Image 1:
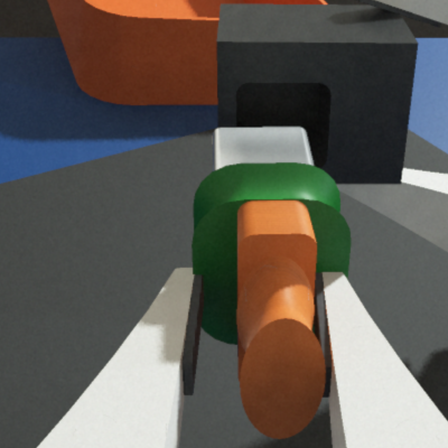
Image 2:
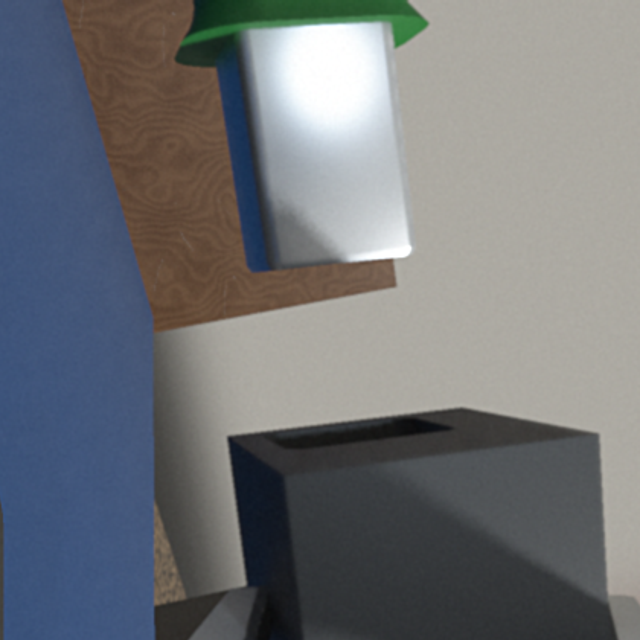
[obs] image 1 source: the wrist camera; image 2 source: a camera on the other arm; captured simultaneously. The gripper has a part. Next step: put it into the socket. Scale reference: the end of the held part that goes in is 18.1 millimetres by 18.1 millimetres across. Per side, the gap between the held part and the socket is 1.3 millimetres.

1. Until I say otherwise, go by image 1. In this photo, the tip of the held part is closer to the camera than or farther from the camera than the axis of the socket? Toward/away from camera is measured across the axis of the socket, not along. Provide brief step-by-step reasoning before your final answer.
Image 1: tip at [258, 167], socket at [282, 127]
Image 2: tip at [329, 264], socket at [355, 432]
Let g be the gap along the axis, d the offset away from image 1's camera, and s the offset to the right in image 1
s ≈ -5.6 mm
In image 1 it looks 7.2 mm out along the axis: 0.4 g + 0.92 d + 0.04 s = 7.2
In image 2 it looks 20.9 mm out along the axis: 0.99 g - 0.04 d - 0.11 s = 20.9
Solving: g = 20.5 mm, d = -0.8 mm
So: Closer
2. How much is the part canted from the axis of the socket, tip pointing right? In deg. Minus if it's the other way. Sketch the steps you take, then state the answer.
Tip at [258, 167]
50 mm back along its center line: [277, 331]
If it were straight, that would be at [264, 321]
The difference has a component of 11.9 px right
At about 6.95 px/mm, that's 11.9 / 6.95 = 1.7 mm
Its tail end leans asin(1.7 / 50) = 2° that way, so its tip points left
So: -2
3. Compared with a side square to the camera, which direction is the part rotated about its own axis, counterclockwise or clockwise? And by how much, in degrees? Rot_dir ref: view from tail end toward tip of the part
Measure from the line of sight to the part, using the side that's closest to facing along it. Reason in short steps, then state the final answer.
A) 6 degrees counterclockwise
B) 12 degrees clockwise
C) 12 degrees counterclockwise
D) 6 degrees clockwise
Across its tip, its midline runs from [215, 167] to [301, 166]
Square to the camera, that would run from [215, 171] to [301, 162]
So it's rolled about 6° clockwise
So: D
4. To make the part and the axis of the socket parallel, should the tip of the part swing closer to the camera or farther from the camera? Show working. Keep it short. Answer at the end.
If it were straight, the part would be seen about 26° from end-on
It's seen about 28° from end-on
Its tail end leans 28 - 26 = 2° farther from the camera, so its tip points closer to the camera
So: Farther
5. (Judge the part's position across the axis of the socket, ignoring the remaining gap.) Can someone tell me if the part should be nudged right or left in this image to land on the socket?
It should be nudged right.
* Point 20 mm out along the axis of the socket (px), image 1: [286, 167]
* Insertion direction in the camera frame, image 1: [-0.01, -0.52, 0.86]
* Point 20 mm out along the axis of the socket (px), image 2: [338, 264]
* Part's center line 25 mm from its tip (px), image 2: [300, 44]
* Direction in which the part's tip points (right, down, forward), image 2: [0.11, 0.96, 0.27]
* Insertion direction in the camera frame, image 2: [0.09, 0.97, 0.23]
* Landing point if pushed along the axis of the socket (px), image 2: [346, 428]
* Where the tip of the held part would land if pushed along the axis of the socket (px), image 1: [257, 126]
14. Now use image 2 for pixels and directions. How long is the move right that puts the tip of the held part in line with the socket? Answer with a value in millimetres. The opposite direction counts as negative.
+1.1
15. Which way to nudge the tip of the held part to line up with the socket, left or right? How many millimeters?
Right, 1.1 mm
